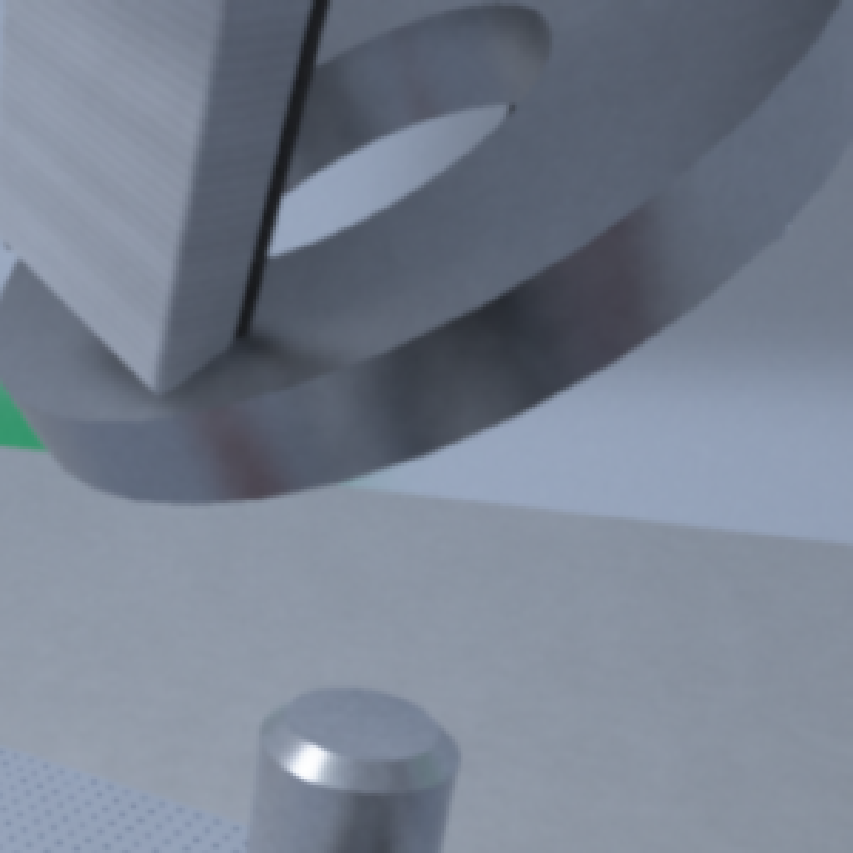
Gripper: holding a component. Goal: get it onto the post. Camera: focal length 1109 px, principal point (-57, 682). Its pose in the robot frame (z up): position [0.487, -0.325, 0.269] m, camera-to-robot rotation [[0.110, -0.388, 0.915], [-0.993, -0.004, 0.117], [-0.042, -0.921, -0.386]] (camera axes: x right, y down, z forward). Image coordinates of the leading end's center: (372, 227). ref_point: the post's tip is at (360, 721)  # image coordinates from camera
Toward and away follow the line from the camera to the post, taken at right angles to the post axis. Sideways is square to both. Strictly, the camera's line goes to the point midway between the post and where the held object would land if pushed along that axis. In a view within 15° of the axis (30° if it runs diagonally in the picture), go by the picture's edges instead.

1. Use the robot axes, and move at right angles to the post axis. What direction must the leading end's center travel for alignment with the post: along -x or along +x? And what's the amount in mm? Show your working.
Move right ≈ 3.5 mm, along [-0.25, -0.97, -0.03]
Move farther from the camera ≈ -10.3 mm, along [0.96, -0.26, 0.08]
x: 3.5 × -0.25 + -10.3 × 0.96 = -10.8 mm
Answer: -x, 10.8 mm
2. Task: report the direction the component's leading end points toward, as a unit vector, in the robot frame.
[0.33, -0.49, -0.81]
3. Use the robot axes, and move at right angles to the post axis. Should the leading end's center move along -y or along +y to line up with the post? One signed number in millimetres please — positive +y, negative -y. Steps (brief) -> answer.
Move right ≈ 3.5 mm, along [-0.25, -0.97, -0.03]
Move farther from the camera ≈ -10.3 mm, along [0.96, -0.26, 0.08]
y: 3.5 × -0.97 + -10.3 × -0.26 = -0.7 mm
Answer: -0.7
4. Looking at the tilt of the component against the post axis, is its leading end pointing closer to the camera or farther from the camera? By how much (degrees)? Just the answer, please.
Farther, 24°
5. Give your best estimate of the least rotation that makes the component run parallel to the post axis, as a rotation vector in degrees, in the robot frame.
[30, 16, 3]
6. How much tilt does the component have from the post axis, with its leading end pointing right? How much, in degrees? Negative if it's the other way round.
25
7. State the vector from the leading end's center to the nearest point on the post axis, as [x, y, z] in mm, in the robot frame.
[-10.8, -0.8, -1.0]
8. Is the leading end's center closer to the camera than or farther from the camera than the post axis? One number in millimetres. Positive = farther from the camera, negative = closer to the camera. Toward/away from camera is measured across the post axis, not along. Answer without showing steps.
10.3
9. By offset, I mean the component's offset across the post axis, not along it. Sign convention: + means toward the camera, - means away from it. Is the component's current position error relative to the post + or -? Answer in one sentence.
The error is -.
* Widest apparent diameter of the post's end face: 156 px
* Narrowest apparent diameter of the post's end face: 70 px
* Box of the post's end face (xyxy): [284, 687, 439, 760]
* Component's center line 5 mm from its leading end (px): (344, 158)
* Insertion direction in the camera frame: [0.04, 0.88, 0.47]
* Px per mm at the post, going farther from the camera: 7.2
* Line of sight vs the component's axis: 63°
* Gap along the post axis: 29.7 mm
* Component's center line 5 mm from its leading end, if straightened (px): (384, 139)
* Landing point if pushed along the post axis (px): (317, 650)
